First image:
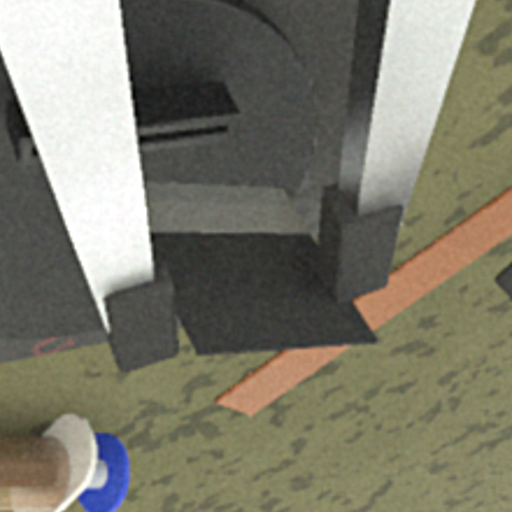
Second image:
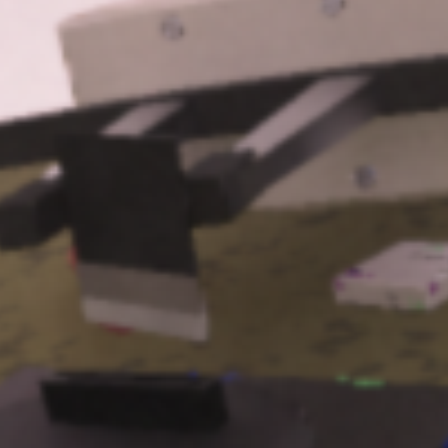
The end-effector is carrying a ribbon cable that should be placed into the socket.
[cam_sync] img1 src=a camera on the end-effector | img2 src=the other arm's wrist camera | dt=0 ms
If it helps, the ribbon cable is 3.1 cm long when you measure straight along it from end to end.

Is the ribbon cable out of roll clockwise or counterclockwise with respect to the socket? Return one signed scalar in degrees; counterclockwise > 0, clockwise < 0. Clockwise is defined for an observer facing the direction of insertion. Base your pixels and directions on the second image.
-15

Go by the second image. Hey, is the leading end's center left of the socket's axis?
no

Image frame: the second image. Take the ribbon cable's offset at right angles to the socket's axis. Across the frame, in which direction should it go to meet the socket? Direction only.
left

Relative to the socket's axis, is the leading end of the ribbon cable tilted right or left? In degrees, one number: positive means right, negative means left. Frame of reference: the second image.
-3

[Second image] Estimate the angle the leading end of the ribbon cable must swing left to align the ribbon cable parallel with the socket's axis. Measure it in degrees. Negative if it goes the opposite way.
-3

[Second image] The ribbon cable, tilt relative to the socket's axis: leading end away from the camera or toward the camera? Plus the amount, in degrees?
toward, 1°

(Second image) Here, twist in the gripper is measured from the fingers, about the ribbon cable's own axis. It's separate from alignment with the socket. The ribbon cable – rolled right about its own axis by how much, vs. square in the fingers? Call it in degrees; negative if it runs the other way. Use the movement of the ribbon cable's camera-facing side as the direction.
-27

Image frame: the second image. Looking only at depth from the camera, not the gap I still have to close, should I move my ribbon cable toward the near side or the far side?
Toward the far side.

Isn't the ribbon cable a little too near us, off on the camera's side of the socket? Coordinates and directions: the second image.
Yes
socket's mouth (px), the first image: [134, 141]
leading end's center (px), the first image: [201, 186]
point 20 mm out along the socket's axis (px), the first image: [180, 241]
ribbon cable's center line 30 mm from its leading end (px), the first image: [289, 340]
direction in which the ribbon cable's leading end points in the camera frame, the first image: [-0.41, -0.74, 0.53]
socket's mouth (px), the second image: [125, 376]
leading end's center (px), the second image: [145, 329]
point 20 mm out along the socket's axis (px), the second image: [98, 261]
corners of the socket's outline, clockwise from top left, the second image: [52, 376], [58, 372], [204, 377], [199, 381]
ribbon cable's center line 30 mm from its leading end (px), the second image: [113, 143]
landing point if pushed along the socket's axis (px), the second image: [157, 382]
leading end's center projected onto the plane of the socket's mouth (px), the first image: [180, 144]

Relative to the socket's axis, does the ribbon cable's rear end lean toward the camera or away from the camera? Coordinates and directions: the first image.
toward

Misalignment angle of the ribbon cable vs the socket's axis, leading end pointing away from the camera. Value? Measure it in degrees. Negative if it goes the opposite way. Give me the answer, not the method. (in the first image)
2
